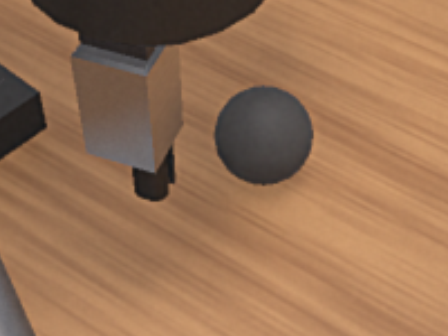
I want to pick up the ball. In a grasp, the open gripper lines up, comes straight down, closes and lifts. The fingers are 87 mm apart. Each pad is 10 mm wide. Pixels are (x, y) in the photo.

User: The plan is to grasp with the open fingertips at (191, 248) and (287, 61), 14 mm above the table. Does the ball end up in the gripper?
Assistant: Yes.
